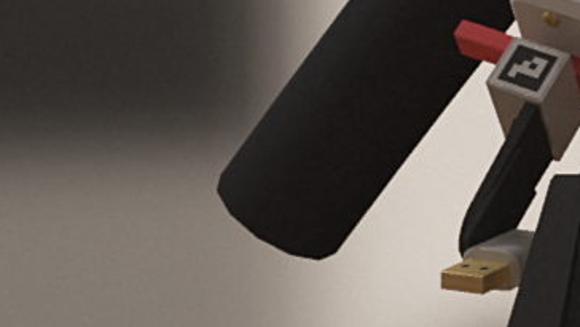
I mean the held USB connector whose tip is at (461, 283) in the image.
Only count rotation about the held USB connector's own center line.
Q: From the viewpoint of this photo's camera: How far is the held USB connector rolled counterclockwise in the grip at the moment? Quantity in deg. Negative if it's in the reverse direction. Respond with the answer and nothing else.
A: 15
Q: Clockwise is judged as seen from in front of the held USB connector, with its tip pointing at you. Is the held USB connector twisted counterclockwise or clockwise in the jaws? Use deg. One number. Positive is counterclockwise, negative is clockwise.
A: 15
